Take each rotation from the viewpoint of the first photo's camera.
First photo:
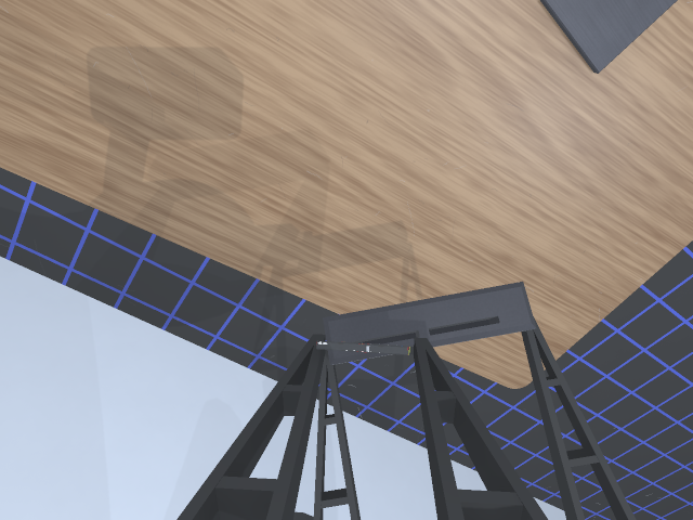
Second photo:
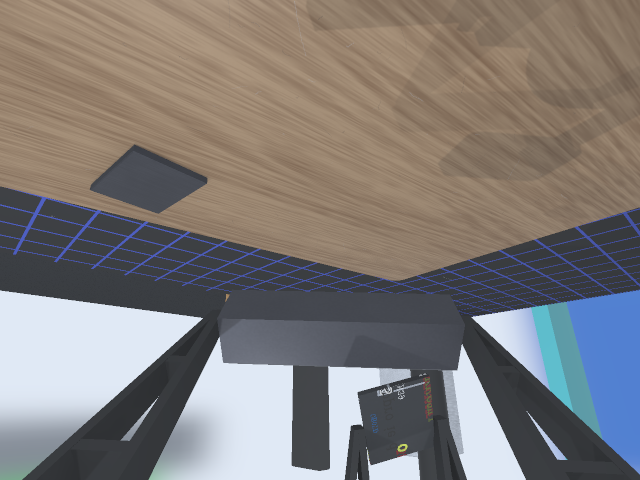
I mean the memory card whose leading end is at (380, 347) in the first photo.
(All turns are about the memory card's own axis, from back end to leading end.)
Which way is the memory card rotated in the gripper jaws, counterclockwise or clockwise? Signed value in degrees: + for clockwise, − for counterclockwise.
2
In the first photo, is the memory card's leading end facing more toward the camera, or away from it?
Away
